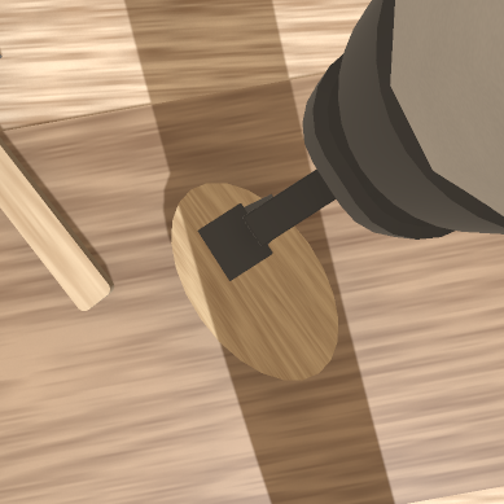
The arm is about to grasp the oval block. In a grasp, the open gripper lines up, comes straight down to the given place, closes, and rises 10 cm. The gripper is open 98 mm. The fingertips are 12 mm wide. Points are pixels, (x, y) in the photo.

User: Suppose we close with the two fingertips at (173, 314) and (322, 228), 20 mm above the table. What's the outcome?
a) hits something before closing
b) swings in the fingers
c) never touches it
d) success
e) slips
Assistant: d
